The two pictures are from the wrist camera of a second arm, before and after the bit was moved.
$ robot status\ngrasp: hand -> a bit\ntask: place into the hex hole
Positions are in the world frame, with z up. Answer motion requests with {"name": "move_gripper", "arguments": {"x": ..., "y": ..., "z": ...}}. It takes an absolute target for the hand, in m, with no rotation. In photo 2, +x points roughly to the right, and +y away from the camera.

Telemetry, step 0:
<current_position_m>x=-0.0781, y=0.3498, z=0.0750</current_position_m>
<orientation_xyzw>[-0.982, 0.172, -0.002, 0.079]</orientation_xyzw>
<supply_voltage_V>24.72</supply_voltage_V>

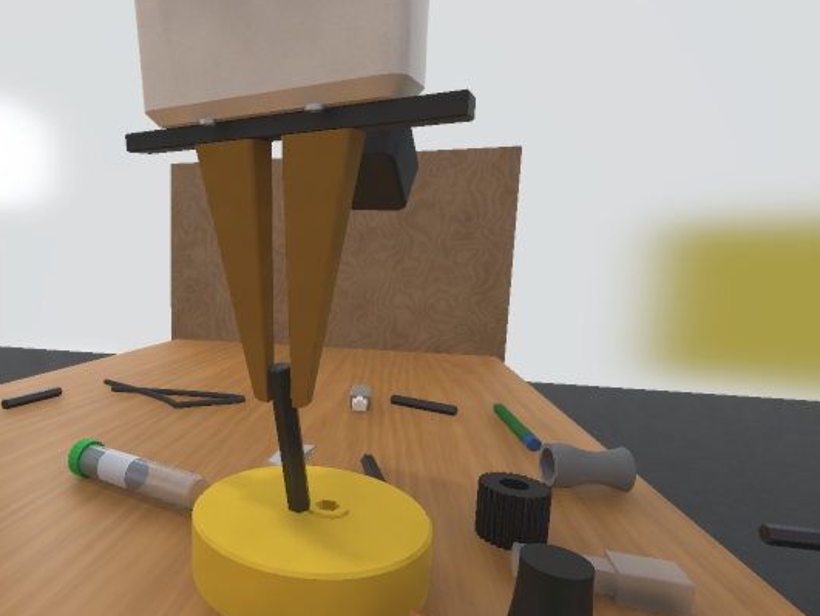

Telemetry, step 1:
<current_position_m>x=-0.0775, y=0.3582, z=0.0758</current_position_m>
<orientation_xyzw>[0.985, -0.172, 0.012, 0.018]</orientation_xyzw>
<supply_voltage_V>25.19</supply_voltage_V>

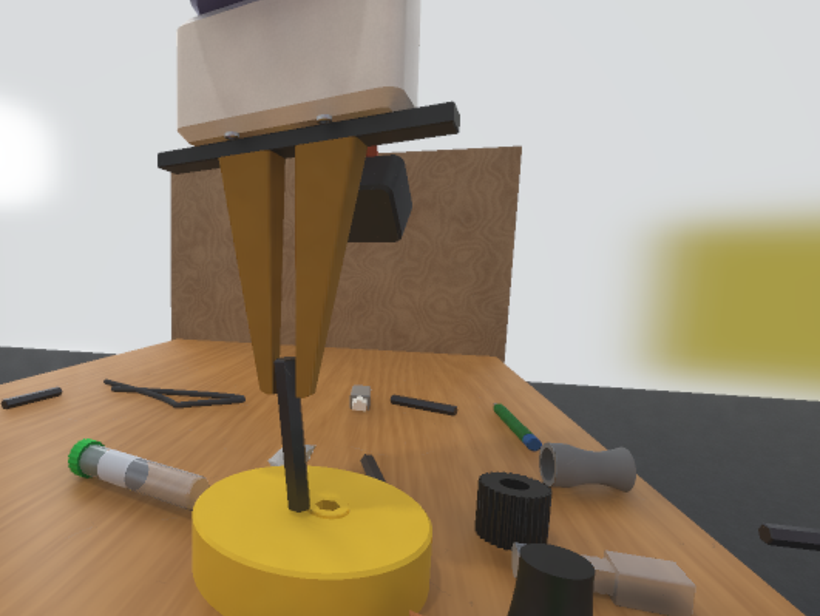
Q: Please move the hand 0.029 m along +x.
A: {"name": "move_gripper", "arguments": {"x": -0.0485, "y": 0.3582, "z": 0.0758}}

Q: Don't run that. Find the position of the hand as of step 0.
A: x=-0.0781, y=0.3498, z=0.0750
